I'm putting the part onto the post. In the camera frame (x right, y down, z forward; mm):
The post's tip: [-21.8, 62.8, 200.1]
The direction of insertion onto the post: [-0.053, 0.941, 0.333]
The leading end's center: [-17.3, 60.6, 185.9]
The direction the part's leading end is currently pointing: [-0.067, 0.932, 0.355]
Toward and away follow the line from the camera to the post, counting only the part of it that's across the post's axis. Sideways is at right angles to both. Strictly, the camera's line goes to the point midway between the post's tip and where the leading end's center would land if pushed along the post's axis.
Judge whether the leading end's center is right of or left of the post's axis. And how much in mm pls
3.0 mm right

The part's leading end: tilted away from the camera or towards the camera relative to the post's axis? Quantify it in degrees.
1° away

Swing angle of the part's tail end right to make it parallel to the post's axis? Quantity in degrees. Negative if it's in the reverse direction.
-1

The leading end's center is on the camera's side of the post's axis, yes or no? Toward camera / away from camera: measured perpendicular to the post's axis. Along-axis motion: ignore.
yes
